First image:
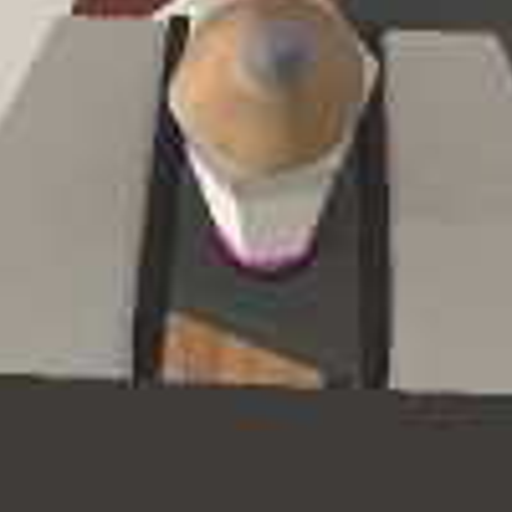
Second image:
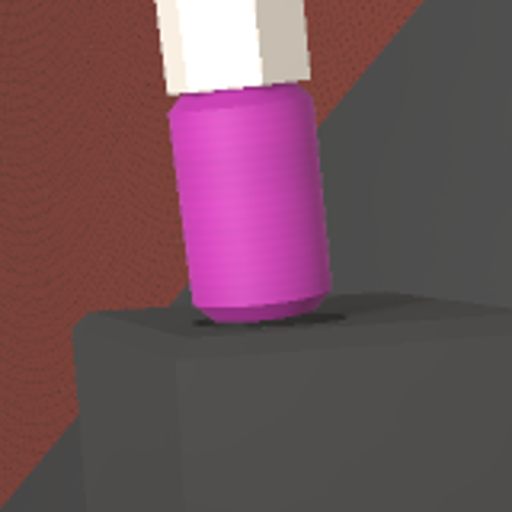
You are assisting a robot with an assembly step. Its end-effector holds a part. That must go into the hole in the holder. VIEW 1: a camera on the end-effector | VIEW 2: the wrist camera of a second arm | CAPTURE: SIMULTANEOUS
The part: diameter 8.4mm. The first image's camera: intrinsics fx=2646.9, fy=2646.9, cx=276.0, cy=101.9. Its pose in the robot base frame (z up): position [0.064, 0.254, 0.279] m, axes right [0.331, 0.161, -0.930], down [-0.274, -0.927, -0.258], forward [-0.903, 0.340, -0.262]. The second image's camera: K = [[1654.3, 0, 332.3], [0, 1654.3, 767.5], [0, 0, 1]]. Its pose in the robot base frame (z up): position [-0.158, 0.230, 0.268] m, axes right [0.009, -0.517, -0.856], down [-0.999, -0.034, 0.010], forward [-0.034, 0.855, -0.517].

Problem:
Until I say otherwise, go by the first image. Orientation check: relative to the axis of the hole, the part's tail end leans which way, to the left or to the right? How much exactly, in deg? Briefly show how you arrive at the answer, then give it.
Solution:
Leading end at (267, 219)
50 mm back along its center line: (269, 181)
If it were straight, that would be at (336, 183)
The difference has a component of 66.9 px to the left
At about 15.78 px/mm, that's 66.9 / 15.78 = 4.2 mm
Its tail end leans asin(4.2 / 50) = 5° that way, so its leading end points to the right
Answer: 5 degrees left
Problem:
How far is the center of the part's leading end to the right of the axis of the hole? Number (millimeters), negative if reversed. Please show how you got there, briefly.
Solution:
Leading end at (267, 219), hole at (269, 223)
Gap along the axis ≈ 0.4 mm
Pushed straight in, it lands at (267, 219)
Its miss has a component of 2.4 px to the left
Scale that way ≈ 12.15 px/mm
Offset = 2.4 / 12.15 = 0.2 mm
Answer: -0.2
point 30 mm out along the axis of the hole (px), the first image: (306, 204)
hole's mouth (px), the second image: (270, 319)
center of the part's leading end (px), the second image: (264, 312)
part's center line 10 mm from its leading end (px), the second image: (244, 136)
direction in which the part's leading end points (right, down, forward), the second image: [0.10, 0.91, 0.39]
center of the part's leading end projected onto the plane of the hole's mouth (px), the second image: (264, 320)
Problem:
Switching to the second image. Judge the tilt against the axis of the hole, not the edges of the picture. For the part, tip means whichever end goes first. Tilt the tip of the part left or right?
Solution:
Left
